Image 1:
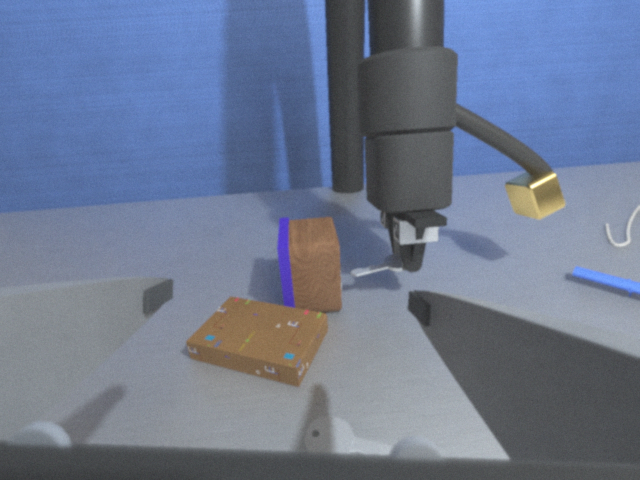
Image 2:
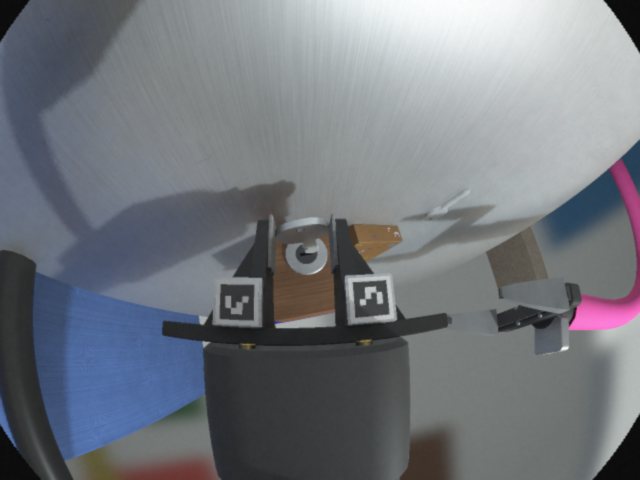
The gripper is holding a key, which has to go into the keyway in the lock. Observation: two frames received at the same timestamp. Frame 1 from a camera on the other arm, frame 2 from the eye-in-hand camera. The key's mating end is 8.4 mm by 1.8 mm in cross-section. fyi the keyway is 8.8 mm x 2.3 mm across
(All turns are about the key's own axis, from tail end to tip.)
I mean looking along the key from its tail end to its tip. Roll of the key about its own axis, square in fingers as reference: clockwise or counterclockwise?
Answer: counterclockwise
